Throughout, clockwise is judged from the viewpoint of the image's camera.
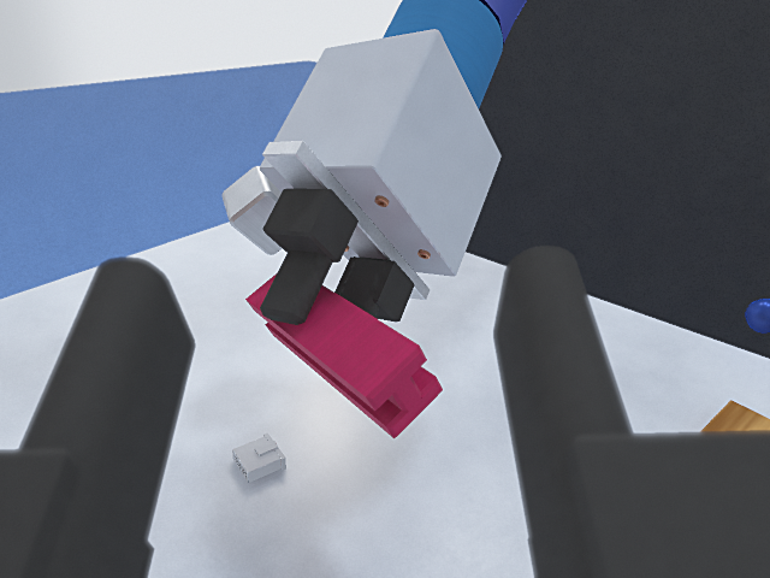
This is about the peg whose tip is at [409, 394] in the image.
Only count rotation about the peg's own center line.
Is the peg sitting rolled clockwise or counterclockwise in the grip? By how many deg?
Clockwise, 14 degrees
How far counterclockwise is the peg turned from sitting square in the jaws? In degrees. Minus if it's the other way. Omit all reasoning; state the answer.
-14
